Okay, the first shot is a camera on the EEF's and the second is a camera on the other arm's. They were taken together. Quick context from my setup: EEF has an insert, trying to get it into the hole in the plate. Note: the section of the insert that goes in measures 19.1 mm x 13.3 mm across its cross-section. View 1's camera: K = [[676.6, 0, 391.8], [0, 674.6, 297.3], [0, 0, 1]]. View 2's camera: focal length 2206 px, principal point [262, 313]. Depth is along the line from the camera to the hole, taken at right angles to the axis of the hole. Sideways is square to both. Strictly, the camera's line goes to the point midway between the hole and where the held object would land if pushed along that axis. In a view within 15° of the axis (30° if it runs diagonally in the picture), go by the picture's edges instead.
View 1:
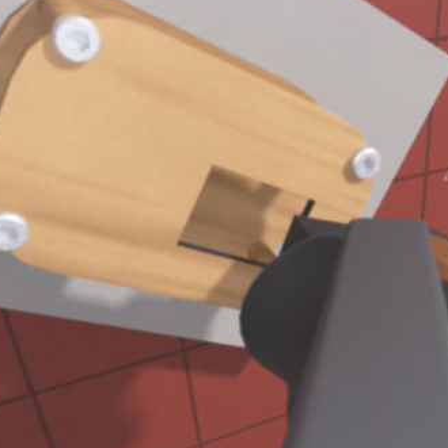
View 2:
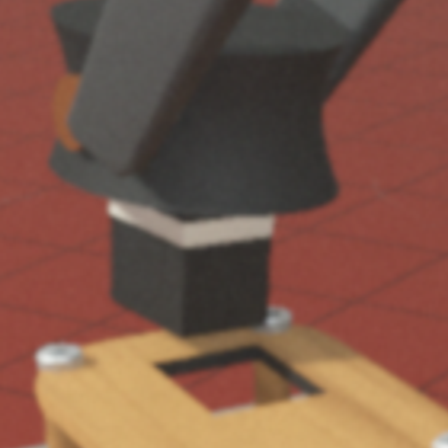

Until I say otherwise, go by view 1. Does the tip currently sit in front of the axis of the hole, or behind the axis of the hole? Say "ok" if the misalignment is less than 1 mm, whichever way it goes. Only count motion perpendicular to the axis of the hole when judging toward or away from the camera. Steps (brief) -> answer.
View 1: tip at [324, 250], hole at [249, 222]
View 2: tip at [187, 314], hole at [236, 377]
Let g be the gap along the axis, d the offset away from view 1's camera, and s the offset to the right in view 1
s ≈ 7.1 mm
In view 1 it looks 12.8 mm out along the axis: 0.55 g + 0.83 d - 0.04 s = 12.8
In view 2 it looks 8.8 mm out along the axis: 0.94 g + 0.35 d + 0.02 s = 8.8
Solving: g = 4.4 mm, d = 12.8 mm
Answer: Behind
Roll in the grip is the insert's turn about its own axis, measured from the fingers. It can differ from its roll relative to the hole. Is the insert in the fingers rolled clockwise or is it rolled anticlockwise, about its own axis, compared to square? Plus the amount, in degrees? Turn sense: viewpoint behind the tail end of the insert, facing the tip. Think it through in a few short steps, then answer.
Across its tip, its midline runs from [313, 277] to [337, 221]
Square in the fingers, that would run from [326, 276] to [322, 222]
So it's rolled about 26° clockwise
Answer: Clockwise, 26°
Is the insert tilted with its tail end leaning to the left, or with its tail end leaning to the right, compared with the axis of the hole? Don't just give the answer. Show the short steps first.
Tip at [324, 250]
10 mm back along its center line: [346, 279]
If it were straight, that would be at [349, 276]
The difference has a component of 3.7 px to the left
At about 5.56 px/mm, that's 3.7 / 5.56 = 0.7 mm
Its tail end leans asin(0.7 / 10) = 4° that way, so its tip points to the right
Answer: Left
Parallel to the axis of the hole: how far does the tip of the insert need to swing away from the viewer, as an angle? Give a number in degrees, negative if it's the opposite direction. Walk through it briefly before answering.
If it were straight, the insert would be seen about 39° from end-on
It's seen about 41° from end-on
Its tail end leans 41 - 39 = 2° away from the viewer, so its tip points toward the viewer
Answer: +2
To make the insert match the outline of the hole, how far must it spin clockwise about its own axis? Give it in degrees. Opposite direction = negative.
+8
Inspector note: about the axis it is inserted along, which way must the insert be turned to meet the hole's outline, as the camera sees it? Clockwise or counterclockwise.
clockwise
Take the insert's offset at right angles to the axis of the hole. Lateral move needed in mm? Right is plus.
-7.1 mm
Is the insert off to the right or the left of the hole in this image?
The right
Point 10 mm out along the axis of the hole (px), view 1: [270, 247]
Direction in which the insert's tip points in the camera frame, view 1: [-0.47, -0.57, 0.67]
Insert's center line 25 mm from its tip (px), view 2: [192, 131]
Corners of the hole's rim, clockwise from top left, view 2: [148, 363], [257, 343], [329, 393], [213, 415]
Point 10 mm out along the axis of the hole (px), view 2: [234, 304]
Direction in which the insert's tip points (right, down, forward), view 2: [-0.04, 0.95, 0.30]
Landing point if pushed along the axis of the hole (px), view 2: [189, 345]
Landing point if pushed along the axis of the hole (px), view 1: [314, 239]
